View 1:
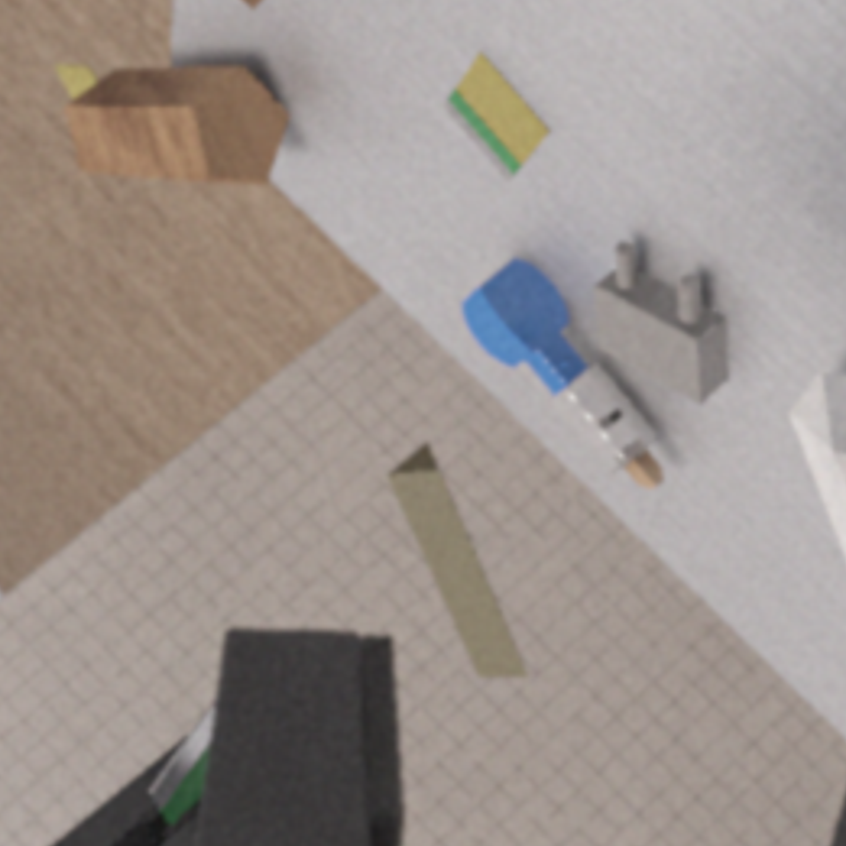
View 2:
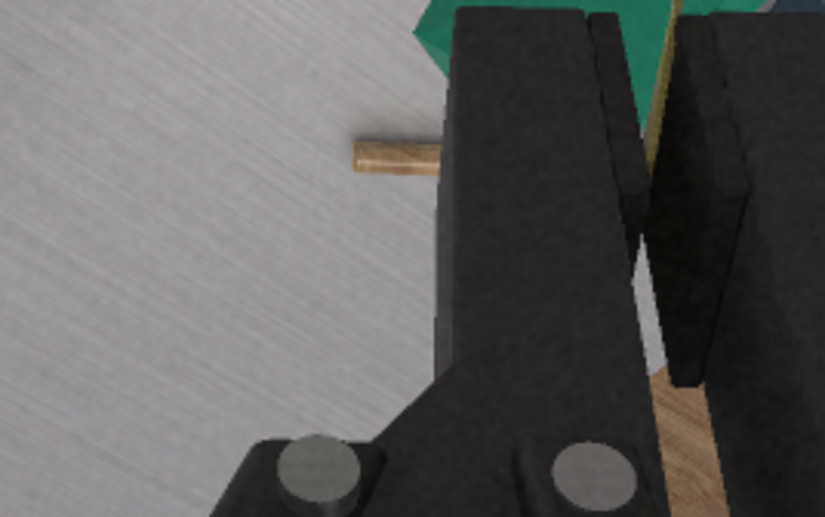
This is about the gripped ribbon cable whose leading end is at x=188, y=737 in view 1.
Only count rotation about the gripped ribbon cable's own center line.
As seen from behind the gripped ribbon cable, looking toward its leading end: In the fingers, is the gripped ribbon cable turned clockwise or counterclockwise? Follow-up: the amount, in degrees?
clockwise, 15°
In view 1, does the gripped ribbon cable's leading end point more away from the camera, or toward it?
toward
